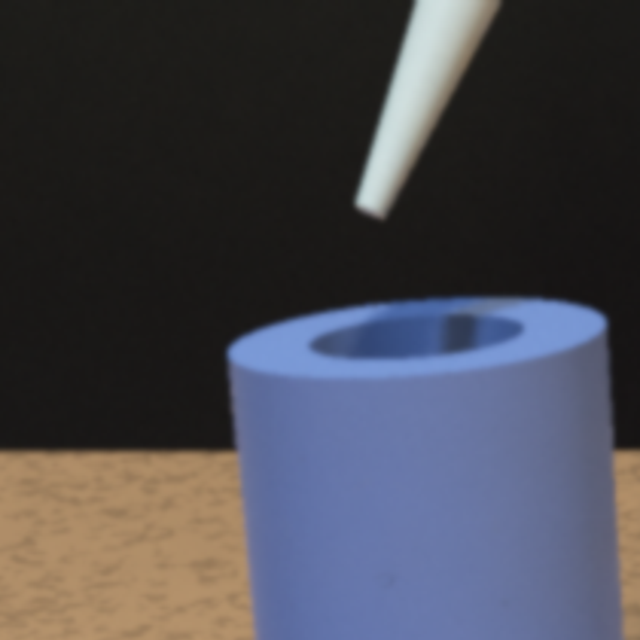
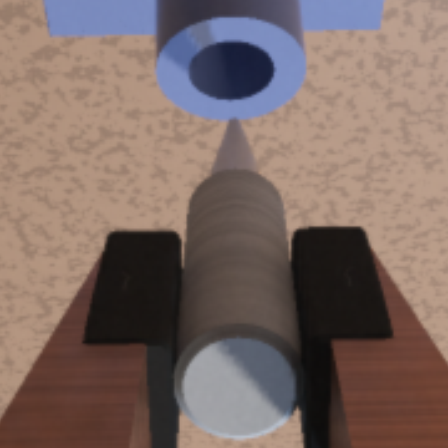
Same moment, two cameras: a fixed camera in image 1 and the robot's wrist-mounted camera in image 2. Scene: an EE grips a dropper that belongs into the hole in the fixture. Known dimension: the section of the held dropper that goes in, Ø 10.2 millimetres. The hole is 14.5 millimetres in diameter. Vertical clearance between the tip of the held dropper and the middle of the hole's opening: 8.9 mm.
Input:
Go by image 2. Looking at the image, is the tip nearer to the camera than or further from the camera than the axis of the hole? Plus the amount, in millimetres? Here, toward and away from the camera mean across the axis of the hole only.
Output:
Further, 2.9 mm

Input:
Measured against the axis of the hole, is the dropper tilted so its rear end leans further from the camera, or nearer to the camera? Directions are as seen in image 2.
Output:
Nearer
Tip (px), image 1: [370, 211]
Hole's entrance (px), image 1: [416, 336]
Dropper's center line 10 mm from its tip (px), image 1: [428, 70]
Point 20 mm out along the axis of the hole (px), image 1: [393, 34]
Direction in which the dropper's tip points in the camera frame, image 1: [-0.38, 0.92, 0.01]
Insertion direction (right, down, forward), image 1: [0.09, 0.95, 0.31]
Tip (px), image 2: [234, 123]
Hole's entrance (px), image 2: [231, 71]
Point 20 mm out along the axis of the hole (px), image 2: [235, 165]
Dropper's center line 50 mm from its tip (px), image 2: [236, 240]
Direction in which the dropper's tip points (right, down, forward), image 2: [-0.02, -0.39, 0.92]
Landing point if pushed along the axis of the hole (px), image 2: [232, 83]
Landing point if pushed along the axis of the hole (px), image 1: [380, 344]
